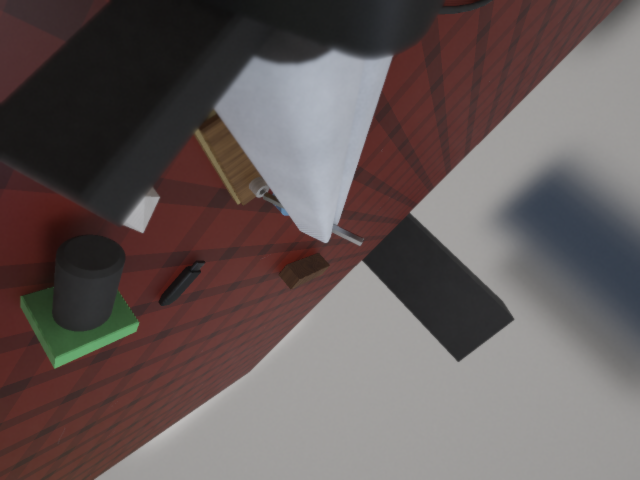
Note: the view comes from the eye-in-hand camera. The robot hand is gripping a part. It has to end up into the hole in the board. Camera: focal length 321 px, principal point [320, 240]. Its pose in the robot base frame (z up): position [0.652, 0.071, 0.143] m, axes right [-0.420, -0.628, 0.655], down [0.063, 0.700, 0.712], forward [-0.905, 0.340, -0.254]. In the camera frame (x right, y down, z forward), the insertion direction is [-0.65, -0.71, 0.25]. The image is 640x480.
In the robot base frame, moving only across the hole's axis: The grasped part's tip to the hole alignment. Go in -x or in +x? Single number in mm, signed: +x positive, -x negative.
0
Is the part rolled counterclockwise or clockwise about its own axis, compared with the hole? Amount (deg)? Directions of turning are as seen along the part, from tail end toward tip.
Unclear from this view: probably between 47° clockwise and 6° counterclockwise. I'd look again from closer, or from another side.
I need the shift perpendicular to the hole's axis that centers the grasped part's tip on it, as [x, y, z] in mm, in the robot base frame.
[-0.3, -0.5, 0.0]
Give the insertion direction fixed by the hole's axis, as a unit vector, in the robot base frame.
[0.00, 0.00, -1.00]
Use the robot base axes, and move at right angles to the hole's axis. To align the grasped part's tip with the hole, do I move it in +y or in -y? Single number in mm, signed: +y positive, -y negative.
0
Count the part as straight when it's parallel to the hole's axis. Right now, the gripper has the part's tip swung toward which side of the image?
Left
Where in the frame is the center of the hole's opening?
[262, 191]
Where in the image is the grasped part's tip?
[264, 195]
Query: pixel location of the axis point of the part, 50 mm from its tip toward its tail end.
[353, 238]
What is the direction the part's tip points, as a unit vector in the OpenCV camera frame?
[-0.88, -0.44, 0.17]
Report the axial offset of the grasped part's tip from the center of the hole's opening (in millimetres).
2 mm
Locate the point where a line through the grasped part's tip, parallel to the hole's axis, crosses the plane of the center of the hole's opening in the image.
[262, 192]
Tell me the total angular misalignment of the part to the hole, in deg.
21°
